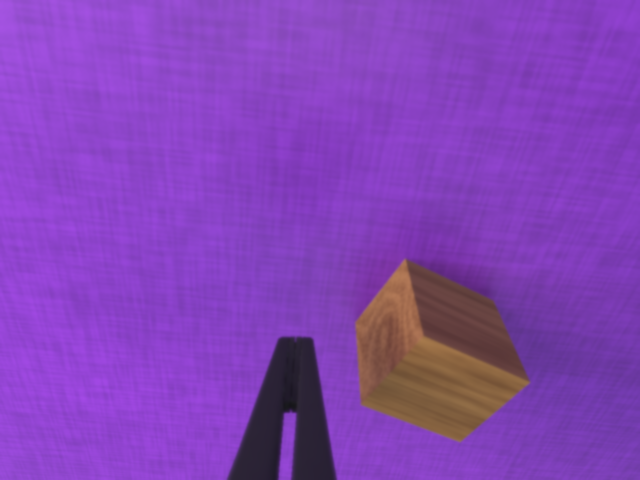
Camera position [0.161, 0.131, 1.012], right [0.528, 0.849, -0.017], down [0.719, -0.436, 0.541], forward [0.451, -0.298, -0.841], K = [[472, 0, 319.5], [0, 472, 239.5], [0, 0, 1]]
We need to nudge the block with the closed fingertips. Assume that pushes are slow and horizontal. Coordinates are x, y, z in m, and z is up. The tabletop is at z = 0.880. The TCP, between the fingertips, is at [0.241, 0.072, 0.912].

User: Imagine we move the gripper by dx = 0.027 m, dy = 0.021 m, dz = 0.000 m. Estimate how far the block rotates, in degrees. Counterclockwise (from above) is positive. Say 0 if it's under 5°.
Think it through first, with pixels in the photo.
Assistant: The push goes from [296, 341] to [400, 370].
In the photo, it goes mostly right.
The center of mass is at [432, 348]. Projected to the push's height, it's at [440, 380].
The push's line passes through the center of mass.
Pushing right, through the center of mass, slides it with almost no turn.
Answer: 0

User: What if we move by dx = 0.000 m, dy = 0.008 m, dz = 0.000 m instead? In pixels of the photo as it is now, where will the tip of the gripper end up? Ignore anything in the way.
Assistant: [320, 330]

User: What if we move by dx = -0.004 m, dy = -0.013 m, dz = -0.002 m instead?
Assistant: [253, 343]

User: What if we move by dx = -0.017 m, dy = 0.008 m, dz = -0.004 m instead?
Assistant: [287, 280]

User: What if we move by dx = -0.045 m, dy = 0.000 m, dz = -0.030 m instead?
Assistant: [219, 176]

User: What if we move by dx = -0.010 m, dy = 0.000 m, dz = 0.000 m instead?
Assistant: [276, 317]
